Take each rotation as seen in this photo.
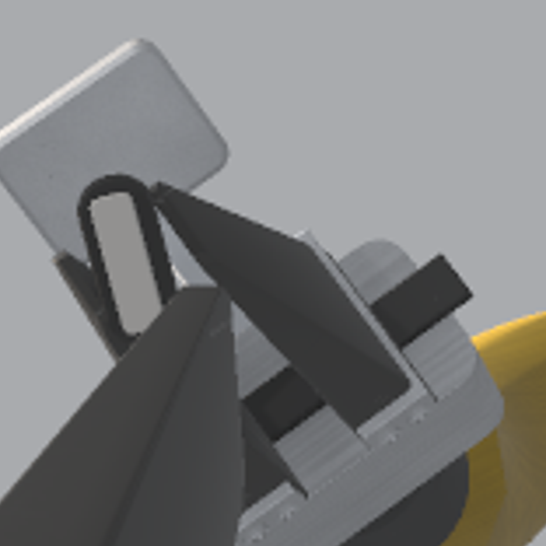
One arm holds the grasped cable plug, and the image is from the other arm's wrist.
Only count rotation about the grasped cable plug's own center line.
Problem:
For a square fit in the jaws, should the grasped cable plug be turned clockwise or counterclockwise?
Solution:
Counterclockwise
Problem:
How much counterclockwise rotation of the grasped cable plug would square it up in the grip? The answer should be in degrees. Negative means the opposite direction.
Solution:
22
